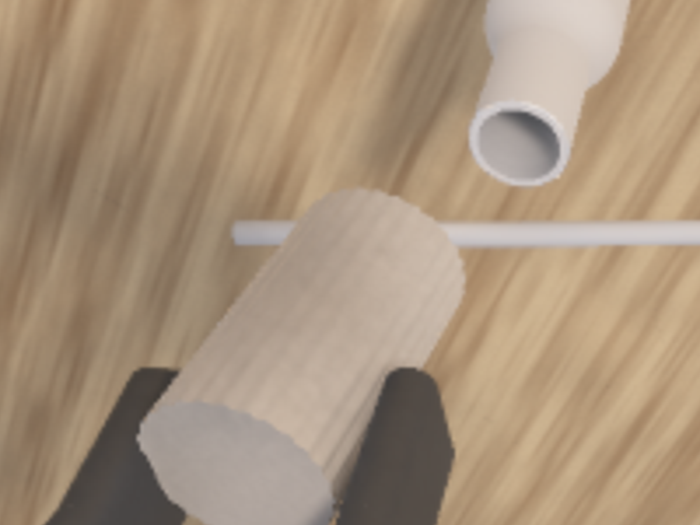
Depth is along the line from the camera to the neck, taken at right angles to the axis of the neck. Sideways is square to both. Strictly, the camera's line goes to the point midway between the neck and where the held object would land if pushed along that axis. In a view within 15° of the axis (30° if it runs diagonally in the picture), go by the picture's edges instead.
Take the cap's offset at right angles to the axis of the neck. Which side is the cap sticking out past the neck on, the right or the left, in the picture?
left
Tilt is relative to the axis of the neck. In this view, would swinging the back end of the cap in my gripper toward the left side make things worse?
Yes
